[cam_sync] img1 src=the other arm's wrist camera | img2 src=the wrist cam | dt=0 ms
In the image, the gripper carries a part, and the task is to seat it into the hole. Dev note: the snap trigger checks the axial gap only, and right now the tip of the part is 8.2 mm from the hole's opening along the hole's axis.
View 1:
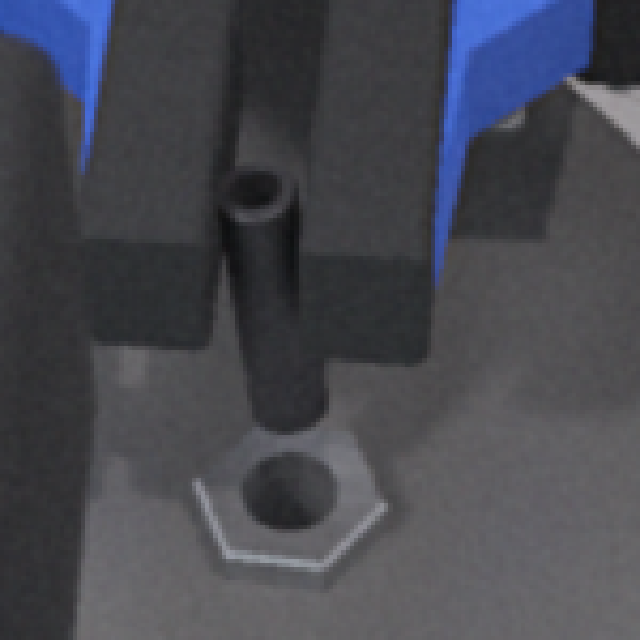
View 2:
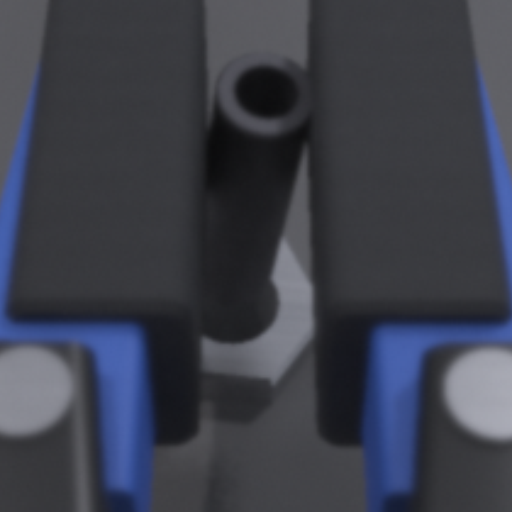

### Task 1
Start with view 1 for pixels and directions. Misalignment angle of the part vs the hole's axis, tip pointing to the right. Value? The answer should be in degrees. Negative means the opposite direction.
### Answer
3

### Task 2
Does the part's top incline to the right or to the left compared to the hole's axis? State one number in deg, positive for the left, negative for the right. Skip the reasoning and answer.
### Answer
3

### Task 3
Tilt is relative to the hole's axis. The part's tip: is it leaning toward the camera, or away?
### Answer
toward

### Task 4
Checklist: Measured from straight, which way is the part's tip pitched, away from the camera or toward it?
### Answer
The tip is pitched 6° toward the camera.

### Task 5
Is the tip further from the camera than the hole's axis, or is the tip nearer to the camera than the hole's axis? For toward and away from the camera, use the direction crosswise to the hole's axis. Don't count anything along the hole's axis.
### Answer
Further
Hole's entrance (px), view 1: (290, 491)
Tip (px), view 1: (289, 405)
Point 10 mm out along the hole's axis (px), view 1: (284, 413)
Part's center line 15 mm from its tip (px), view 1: (267, 267)
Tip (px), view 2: (230, 267)
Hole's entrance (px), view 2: (230, 300)
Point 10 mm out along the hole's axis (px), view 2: (233, 228)
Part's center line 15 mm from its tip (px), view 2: (252, 160)
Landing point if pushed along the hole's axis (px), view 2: (228, 325)
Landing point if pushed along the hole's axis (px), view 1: (294, 469)

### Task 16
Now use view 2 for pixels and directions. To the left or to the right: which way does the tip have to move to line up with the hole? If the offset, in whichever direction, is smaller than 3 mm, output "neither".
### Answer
neither

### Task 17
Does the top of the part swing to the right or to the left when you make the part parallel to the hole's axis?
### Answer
Left
